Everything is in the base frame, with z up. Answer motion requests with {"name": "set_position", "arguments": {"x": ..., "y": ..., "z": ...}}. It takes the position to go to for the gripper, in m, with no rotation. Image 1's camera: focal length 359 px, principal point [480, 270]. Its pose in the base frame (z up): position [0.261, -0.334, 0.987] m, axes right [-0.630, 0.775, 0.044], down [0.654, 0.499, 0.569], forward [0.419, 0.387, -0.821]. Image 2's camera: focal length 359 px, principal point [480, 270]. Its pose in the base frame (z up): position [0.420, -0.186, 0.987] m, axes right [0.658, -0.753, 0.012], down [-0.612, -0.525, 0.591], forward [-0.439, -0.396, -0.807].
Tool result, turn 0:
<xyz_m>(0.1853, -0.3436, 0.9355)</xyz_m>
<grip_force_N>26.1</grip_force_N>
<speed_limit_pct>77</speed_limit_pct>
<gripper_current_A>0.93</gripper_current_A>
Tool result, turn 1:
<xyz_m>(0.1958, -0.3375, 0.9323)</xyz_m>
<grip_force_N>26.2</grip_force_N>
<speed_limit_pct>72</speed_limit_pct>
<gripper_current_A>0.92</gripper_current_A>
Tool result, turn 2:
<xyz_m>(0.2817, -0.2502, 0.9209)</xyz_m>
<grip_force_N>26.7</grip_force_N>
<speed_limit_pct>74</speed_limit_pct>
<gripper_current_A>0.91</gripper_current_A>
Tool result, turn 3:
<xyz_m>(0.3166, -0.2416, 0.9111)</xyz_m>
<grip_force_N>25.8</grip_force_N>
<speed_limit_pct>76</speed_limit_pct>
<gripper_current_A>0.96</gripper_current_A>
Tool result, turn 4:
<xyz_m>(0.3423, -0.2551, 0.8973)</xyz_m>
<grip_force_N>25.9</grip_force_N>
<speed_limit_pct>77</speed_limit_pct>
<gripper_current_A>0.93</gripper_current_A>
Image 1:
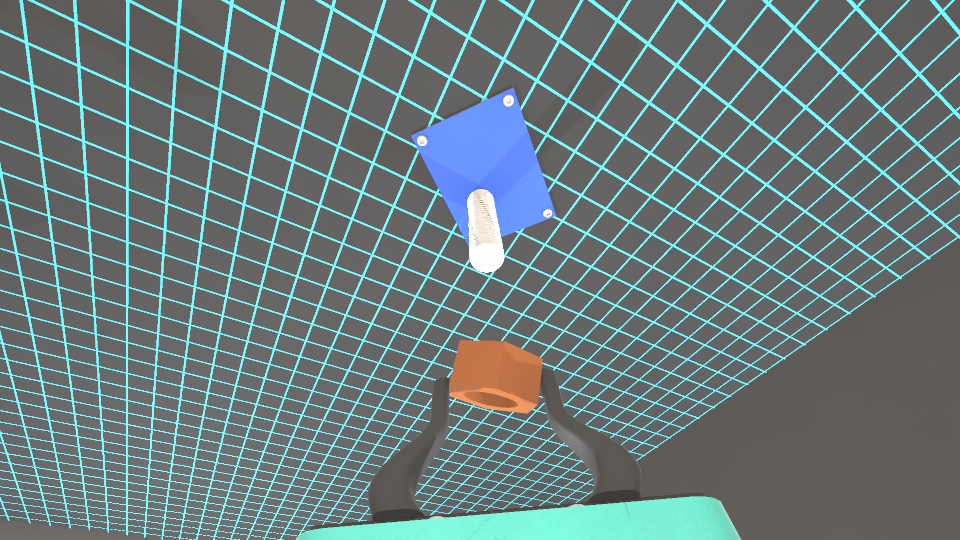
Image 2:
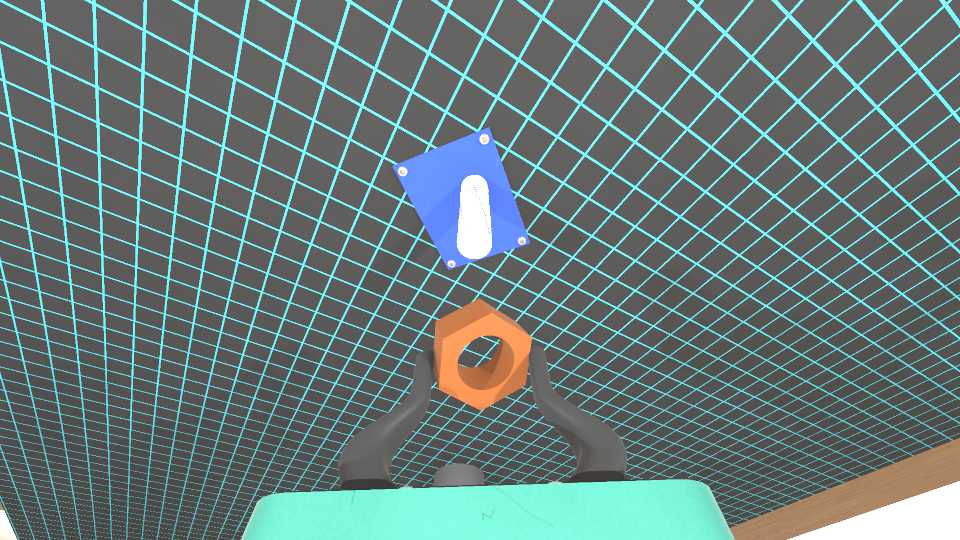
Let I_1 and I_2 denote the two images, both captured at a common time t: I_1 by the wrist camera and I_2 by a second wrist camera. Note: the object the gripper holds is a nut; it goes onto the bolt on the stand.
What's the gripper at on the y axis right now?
-0.2551

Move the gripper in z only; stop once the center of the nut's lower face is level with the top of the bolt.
{"name": "set_position", "arguments": {"x": 0.3423, "y": -0.2551, "z": 0.8256}}
